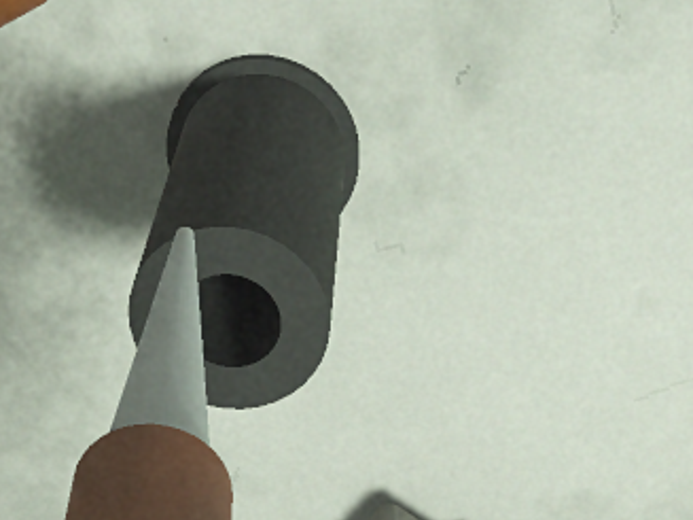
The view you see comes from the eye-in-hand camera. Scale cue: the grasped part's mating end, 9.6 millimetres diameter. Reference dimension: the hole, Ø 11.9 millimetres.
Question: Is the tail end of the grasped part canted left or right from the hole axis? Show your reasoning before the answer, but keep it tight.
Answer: Tip at (185, 235)
50 mm back along its center line: (153, 487)
If it were straight, that would be at (114, 487)
The difference has a component of 38.1 px right
At about 12.41 px/mm, that's 38.1 / 12.41 = 3.1 mm
Its tail end leans asin(3.1 / 50) = 4° that way, so its tip points left
So: right
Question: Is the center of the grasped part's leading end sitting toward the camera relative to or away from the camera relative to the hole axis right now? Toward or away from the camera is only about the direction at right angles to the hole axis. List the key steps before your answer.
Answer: Tip at (185, 235), hole at (229, 321)
Gap along the axis ≈ 4.7 mm
Pushed straight in, it lands at (190, 217)
Its miss has a component of 89.7 px toward the camera
Scale that way ≈ 8.09 px/mm
Offset = 89.7 / 8.09 = 11.1 mm
So: toward
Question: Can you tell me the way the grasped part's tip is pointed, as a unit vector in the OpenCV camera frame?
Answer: [-0.09, -0.61, 0.79]
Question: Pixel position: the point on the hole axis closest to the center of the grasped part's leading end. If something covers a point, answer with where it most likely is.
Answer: (225, 340)
